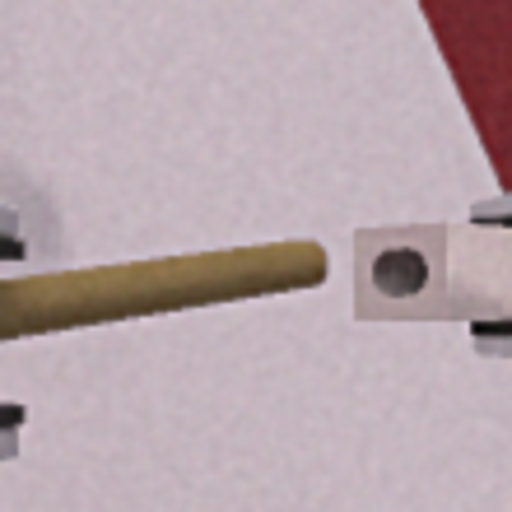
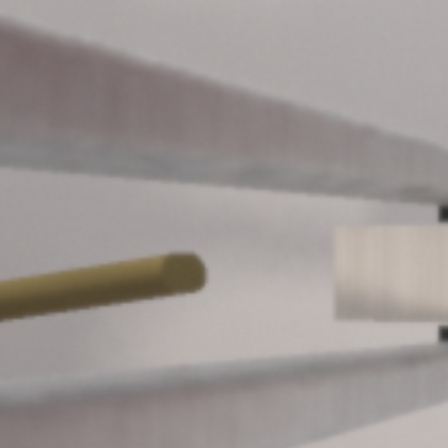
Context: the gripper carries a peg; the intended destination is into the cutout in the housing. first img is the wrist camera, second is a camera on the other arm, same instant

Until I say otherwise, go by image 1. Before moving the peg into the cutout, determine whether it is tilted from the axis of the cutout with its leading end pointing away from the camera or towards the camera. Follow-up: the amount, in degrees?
towards, 1°
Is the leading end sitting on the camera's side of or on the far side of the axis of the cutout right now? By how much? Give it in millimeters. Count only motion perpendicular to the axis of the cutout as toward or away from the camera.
camera's side, 4.5 mm
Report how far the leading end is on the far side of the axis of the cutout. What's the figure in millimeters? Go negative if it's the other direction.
-4.5
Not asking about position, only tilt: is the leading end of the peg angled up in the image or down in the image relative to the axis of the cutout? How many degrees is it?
up, 7°
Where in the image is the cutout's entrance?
(399,272)
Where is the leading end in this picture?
(301,263)
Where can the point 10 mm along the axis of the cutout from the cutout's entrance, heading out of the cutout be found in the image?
(356,270)
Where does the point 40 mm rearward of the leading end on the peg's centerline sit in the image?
(59,301)
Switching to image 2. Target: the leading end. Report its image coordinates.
(184,272)
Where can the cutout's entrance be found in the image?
(368,273)
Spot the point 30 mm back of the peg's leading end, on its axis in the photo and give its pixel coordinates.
(25,297)
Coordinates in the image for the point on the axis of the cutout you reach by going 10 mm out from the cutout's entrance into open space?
(308,273)
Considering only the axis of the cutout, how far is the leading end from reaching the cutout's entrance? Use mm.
27.5 mm
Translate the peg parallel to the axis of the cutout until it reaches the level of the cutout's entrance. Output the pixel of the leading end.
(349,272)
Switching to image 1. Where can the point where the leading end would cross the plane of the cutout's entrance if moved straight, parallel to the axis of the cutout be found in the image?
(427,269)
